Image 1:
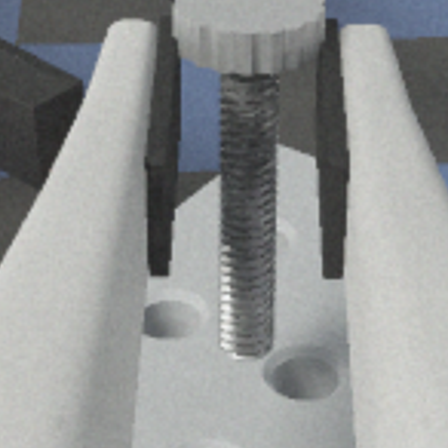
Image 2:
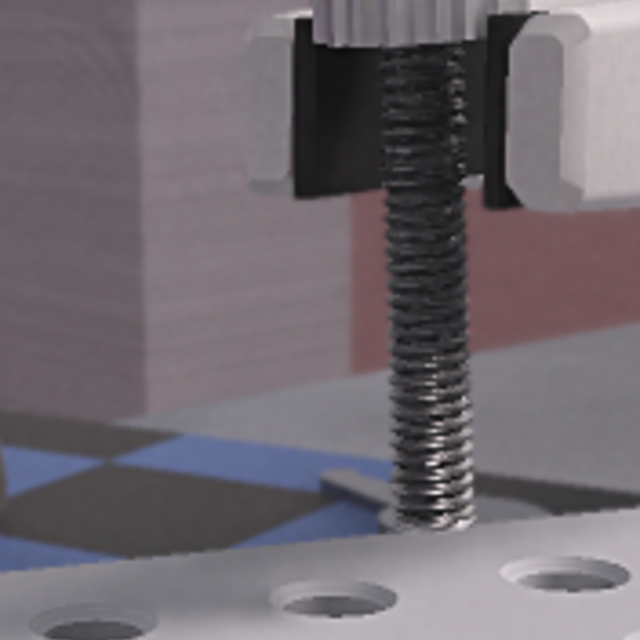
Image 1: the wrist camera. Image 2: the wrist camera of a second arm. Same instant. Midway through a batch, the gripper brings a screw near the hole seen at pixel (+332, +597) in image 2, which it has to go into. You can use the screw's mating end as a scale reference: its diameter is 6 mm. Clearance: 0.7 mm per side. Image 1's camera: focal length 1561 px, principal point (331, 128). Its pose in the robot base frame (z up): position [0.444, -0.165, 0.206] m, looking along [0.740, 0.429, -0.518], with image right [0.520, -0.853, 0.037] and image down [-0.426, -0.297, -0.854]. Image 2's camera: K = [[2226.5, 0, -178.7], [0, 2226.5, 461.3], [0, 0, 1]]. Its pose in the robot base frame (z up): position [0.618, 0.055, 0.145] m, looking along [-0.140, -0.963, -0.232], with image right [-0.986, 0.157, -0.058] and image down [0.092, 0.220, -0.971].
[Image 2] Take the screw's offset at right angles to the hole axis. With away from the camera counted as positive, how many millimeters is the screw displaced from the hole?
-1.0 mm

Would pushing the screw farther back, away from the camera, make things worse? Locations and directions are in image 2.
No
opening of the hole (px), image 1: (305, 372)
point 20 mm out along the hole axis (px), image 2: (331, 334)

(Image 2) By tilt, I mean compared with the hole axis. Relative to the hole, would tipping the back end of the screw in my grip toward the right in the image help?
Yes

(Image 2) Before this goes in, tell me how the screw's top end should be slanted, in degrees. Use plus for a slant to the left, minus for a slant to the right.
-2°
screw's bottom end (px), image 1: (246, 345)
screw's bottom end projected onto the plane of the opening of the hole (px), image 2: (432, 603)

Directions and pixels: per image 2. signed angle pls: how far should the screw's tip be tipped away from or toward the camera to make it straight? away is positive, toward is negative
-3°

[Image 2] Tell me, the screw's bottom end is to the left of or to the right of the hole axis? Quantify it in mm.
right, 7.2 mm

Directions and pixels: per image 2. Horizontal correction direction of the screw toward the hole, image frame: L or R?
L
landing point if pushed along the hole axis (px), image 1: (246, 390)
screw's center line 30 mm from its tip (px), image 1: (249, 92)
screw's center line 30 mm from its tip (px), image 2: (422, 110)
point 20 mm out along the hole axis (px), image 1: (311, 221)
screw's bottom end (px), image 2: (433, 522)
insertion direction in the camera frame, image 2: [0.06, 0.97, 0.23]

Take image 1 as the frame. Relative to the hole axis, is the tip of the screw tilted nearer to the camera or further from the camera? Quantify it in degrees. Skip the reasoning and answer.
nearer, 3°
